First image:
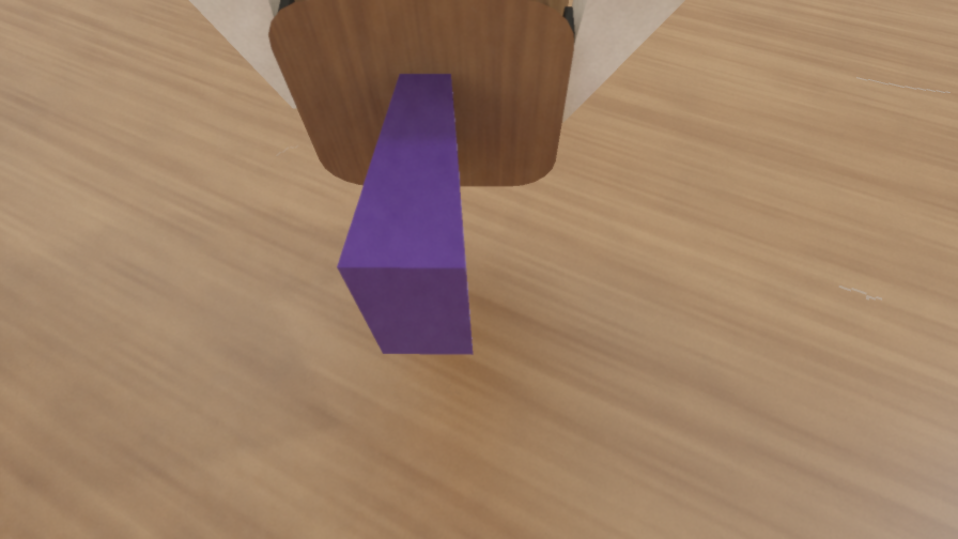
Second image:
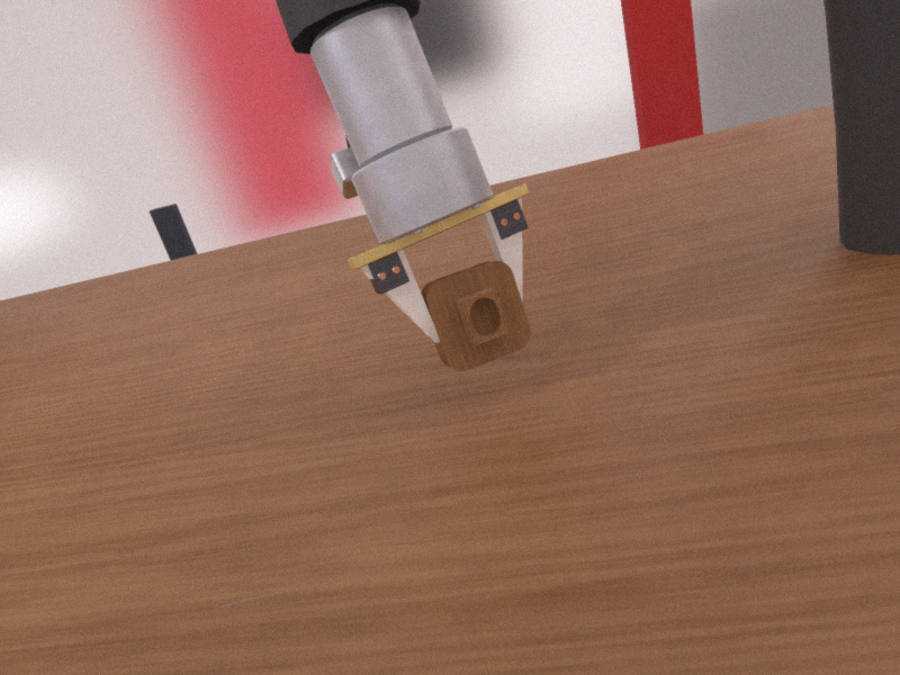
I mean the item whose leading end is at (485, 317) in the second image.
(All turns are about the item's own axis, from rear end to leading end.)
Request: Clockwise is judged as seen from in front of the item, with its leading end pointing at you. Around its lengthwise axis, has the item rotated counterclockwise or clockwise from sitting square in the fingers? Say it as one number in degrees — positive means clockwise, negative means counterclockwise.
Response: 5

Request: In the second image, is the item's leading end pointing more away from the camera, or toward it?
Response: toward

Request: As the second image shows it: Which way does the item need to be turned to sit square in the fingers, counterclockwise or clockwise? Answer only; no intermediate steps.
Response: counterclockwise
